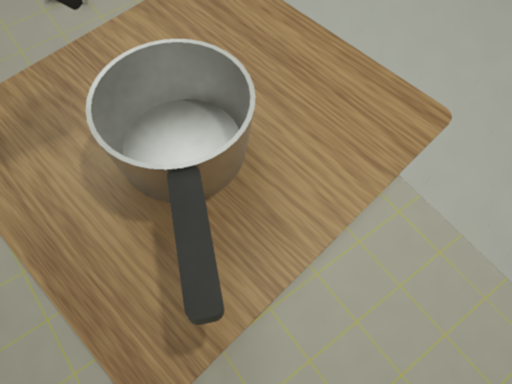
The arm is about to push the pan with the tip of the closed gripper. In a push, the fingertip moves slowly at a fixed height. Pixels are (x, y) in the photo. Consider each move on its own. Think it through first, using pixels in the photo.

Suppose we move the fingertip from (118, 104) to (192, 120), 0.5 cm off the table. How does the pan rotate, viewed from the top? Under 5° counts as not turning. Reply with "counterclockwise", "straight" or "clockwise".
Center of mass: (180, 136)
Looking along the push, its line passes 3.1 cm left of the center of mass.
Pushing on the left turns it clockwise.
Answer: clockwise

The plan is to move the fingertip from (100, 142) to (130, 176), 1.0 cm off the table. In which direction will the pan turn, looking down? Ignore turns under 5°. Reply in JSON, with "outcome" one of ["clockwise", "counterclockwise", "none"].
Center of mass: (180, 136)
Looking along the push, its line passes 4.8 cm right of the center of mass.
Pushing on the right turns it counterclockwise.
Answer: {"outcome": "counterclockwise"}
